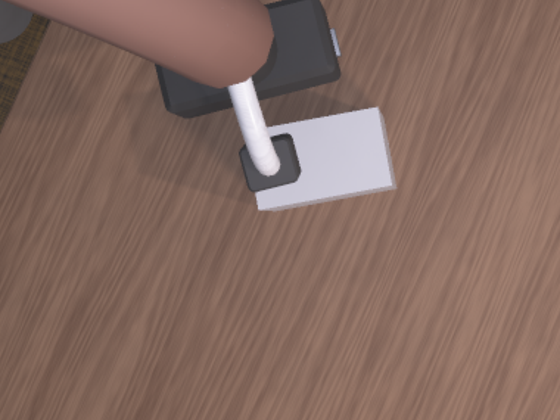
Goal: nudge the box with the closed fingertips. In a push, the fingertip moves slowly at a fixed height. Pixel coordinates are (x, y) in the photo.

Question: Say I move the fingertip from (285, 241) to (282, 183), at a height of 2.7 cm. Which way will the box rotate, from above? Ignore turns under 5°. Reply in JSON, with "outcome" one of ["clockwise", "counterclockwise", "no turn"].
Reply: {"outcome": "clockwise"}
